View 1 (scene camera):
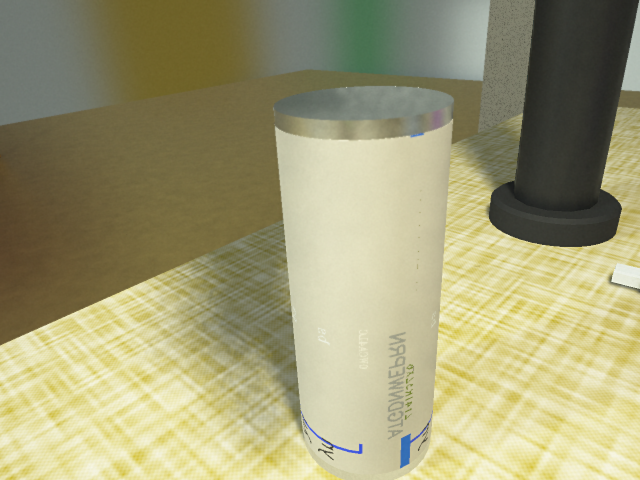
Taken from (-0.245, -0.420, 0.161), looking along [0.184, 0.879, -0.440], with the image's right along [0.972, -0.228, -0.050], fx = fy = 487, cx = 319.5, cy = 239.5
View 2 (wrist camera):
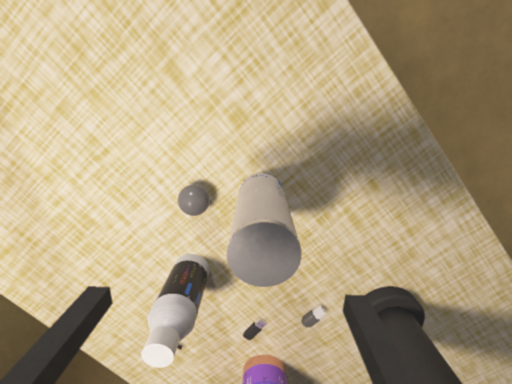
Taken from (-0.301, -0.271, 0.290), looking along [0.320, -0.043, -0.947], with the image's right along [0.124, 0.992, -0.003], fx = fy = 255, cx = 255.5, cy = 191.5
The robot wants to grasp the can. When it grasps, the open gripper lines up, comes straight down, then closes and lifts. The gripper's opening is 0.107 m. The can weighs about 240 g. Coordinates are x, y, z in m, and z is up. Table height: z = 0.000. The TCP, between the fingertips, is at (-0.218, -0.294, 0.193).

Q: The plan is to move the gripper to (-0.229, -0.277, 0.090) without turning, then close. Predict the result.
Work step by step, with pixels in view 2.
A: Open fingertips: (195, 194) and (323, 198)
Their height above the table: 0.090 m
Way in: clear.
The fingers overlap it by 0.044 m from their tips.
They meet a corner or a slope.
That's too steep for friction to hold.
Answer: It slips out as the fingers close.

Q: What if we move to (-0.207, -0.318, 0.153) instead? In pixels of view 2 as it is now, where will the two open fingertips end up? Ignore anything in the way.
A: (115, 268) and (285, 273)

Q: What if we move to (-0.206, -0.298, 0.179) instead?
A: (127, 294) and (327, 301)

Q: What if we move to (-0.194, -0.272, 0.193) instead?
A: (172, 329) and (390, 336)

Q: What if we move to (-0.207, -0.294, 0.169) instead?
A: (141, 280) and (329, 286)
